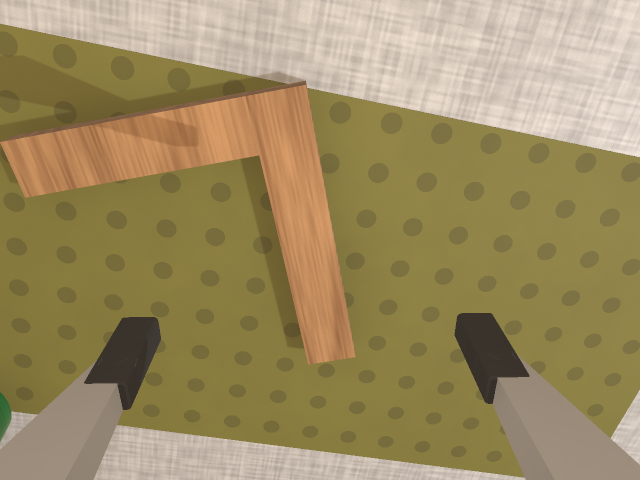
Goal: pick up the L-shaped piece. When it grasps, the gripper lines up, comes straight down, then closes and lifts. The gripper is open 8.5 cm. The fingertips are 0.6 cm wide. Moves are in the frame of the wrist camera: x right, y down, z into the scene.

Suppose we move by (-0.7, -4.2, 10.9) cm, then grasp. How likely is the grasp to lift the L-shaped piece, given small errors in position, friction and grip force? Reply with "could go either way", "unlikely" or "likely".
could go either way
